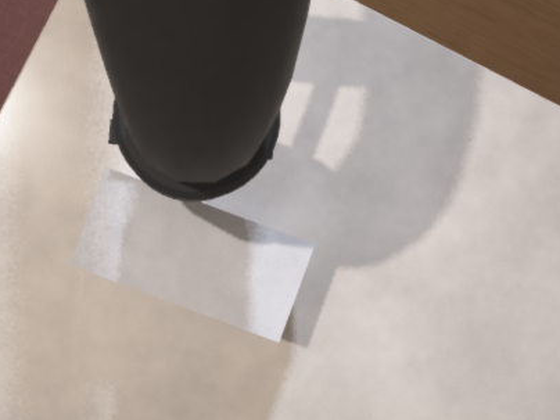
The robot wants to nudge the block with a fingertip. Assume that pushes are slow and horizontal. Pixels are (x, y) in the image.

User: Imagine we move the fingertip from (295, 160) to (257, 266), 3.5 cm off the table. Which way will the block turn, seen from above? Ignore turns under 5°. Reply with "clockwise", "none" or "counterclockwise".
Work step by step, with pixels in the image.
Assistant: In the image, it goes mostly down.
The center of mass is at (190, 250).
The push's line passes right of the center of mass.
Pushing down, right of the center of mass, turns it clockwise.
Answer: clockwise
